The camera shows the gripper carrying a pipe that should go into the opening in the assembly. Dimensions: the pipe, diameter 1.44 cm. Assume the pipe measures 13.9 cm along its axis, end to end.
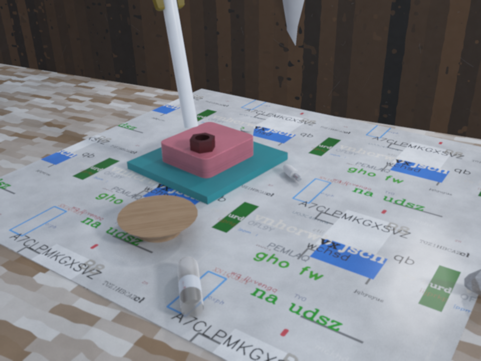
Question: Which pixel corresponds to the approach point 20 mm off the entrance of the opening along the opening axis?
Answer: (201, 119)

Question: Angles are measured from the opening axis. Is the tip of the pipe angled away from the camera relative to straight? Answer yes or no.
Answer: no

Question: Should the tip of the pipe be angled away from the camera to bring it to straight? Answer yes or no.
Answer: yes

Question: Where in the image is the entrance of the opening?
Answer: (202, 137)

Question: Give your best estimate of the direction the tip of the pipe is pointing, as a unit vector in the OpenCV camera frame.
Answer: [0.15, 0.96, 0.25]

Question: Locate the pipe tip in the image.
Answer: (191, 126)

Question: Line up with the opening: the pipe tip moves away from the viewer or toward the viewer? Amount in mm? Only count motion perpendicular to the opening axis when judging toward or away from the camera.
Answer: Can't tell exactly from this view: somewhere between 13.0 mm toward and 1.0 mm toward. I'd look again from closer, or from another side.

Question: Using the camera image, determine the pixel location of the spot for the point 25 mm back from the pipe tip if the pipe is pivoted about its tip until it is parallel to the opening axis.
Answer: (189, 103)

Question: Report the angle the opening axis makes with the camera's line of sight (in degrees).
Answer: 67

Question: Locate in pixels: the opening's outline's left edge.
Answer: (194, 137)

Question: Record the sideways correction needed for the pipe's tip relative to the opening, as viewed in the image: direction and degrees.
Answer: Left, 6°

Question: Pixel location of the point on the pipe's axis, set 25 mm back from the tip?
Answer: (187, 102)

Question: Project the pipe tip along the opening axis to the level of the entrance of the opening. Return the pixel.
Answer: (191, 135)
